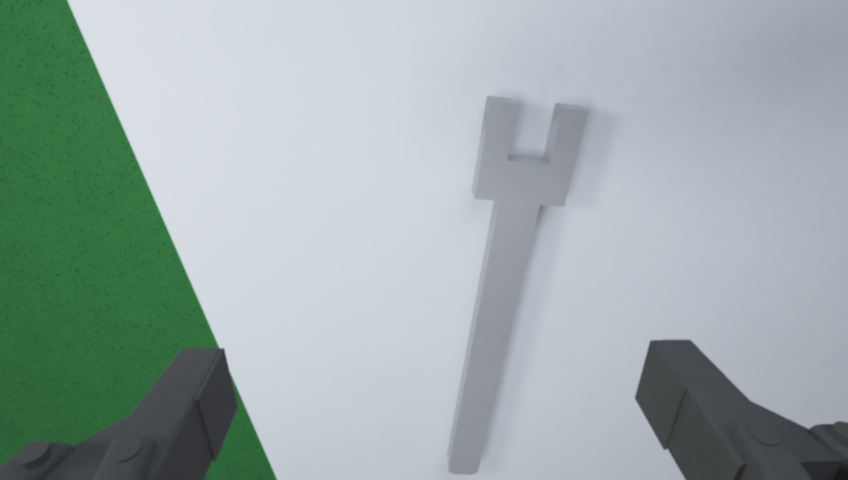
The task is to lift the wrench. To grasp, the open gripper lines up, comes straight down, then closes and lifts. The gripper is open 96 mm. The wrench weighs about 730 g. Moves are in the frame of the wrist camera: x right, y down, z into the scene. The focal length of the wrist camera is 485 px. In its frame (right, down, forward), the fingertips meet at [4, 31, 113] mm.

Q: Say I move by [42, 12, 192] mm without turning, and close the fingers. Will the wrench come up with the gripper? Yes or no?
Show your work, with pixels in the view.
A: Open fingertips: [420, 309] and [572, 306]
Their height above the table: 5 mm
Way in: clear.
The fingers overlap it by 8 mm from their tips.
Width at the pads: 24 mm
Once gripped, the pads press on it about 5° from head-on.
Weight: about 730 g
Center of mass: [495, 304], 5 mm horizontally from the middle of where it's gripped
The pads can hold that.
Answer: Yes
